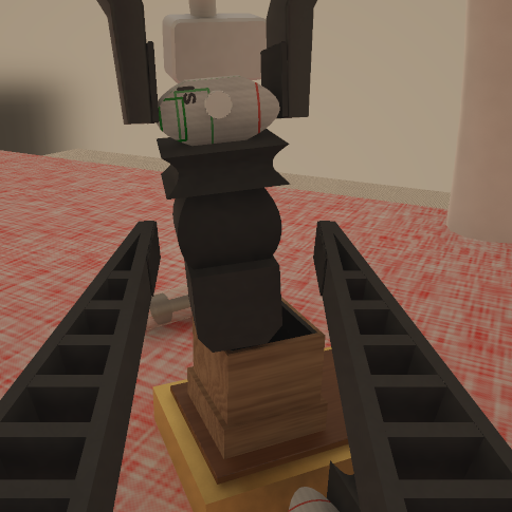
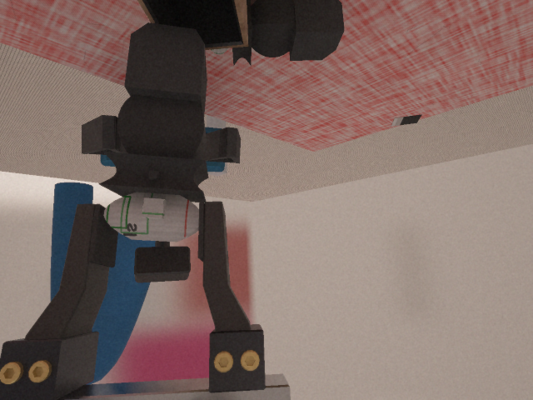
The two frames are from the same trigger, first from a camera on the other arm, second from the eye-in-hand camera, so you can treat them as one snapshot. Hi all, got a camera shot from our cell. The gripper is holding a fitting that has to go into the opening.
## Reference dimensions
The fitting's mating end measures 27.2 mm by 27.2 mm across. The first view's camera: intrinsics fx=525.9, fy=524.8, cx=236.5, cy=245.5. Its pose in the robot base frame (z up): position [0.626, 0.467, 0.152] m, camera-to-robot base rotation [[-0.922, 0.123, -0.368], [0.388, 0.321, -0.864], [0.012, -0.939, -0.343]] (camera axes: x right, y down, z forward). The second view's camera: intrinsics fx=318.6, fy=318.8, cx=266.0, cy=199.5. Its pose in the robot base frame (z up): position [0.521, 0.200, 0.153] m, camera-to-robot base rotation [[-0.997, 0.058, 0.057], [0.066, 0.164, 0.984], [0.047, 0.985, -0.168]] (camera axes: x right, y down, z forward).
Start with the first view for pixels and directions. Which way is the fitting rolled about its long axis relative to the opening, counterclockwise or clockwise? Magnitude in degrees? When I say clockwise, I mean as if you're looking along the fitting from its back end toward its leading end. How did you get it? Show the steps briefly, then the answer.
Across its leading end, its midline runs from [208, 338] to [260, 329]
Matched to the opening, that would run from [210, 340] to [259, 326]
So it's rolled about 12° clockwise
Answer: clockwise, 12 deg
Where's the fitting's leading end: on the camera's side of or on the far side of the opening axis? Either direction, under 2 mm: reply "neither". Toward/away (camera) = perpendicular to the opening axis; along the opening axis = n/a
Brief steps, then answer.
The first view: leading end at [234, 333], opening at [255, 320]
The second view: leading end at [175, 40], opening at [196, 21]
Let g be the gap along the axis, d the offset away from the first view's camera, and s the offset to the right in the first view
s ≈ -7.3 mm
In the first view it looks -4.8 mm out along the axis: 0.88 g + 0.47 d + 0.01 s = -4.8
In the second view it looks 8.0 mm out along the axis: 0.78 g - 0.62 d + 0.1 s = 8.0
Solving: g = 1.3 mm, d = -12.5 mm
Answer: camera's side
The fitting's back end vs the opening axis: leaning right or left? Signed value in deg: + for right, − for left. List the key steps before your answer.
Leading end at [234, 333]
50 mm back along its center line: [222, 195]
If it were straight, that would be at [236, 192]
The difference has a component of 13.6 px left
At about 3.22 px/mm, that's 13.6 / 3.22 = 4.2 mm
Its back end leans asin(4.2 / 50) = 5° that way, so its leading end points right
Answer: -5
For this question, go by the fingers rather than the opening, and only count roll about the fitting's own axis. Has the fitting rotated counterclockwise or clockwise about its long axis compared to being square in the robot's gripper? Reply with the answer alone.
clockwise
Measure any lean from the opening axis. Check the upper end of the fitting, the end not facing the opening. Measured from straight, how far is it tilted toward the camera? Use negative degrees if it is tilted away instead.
3°
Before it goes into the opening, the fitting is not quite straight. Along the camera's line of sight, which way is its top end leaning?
Toward the camera
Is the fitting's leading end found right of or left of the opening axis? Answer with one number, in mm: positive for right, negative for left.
-7.3
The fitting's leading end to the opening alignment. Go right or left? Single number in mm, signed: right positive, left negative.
7.3
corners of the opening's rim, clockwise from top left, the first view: [201, 309], [274, 296], [314, 331], [232, 349]
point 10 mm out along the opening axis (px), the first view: [256, 295]
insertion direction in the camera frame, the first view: [-0.01, 0.94, 0.34]
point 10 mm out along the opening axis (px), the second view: [197, 44]
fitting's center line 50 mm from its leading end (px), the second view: [163, 153]
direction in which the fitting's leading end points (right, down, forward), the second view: [0.05, -0.99, 0.15]
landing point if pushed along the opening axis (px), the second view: [175, 37]
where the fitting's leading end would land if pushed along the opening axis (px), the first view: [234, 336]
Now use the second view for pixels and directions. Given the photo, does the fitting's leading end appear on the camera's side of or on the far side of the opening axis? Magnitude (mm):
far side, 11.5 mm
